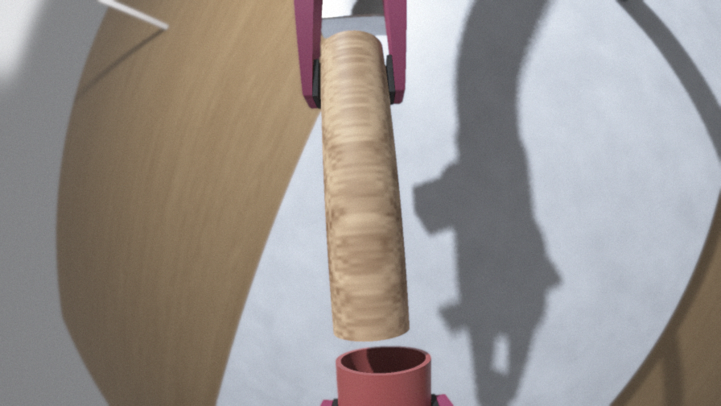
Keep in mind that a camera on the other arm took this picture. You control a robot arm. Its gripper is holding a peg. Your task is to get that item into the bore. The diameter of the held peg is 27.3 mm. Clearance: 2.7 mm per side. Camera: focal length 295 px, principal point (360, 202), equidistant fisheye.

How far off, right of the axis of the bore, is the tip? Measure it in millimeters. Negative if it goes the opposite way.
-4

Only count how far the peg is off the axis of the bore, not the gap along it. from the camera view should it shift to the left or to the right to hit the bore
to the right

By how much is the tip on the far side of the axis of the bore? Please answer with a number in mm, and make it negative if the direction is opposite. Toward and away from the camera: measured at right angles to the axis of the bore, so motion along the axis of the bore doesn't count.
-6

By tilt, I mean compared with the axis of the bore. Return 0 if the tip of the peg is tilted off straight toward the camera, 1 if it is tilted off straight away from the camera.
1

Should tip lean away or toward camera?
toward

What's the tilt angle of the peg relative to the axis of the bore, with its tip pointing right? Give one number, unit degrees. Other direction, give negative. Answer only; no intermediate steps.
1.4

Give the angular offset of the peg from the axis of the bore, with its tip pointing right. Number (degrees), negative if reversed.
1.4
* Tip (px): (371, 330)
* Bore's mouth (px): (383, 358)
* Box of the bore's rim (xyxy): [340, 347, 425, 373]
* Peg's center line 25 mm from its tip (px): (366, 261)
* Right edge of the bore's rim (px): (425, 355)
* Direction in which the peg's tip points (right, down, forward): [0.07, 0.99, -0.16]
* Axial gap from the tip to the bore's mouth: 13 mm
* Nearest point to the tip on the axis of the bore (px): (382, 325)
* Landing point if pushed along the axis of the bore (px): (373, 364)
